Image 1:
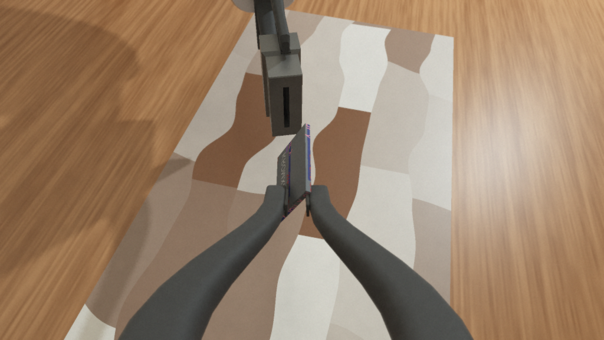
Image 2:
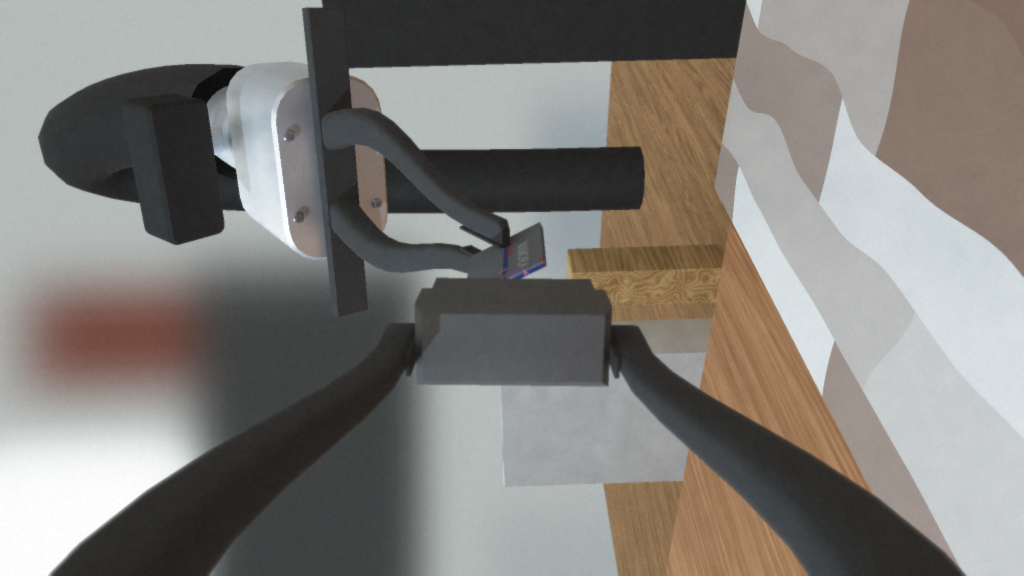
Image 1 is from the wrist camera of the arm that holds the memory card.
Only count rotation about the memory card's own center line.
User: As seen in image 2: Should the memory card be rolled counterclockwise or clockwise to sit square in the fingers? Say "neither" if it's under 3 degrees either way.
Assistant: clockwise
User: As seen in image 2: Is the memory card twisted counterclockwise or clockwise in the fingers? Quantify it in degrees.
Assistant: counterclockwise, 28 degrees
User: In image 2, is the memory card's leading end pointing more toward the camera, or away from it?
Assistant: toward
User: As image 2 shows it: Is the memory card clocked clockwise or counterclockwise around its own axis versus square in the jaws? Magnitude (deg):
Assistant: counterclockwise, 28 degrees
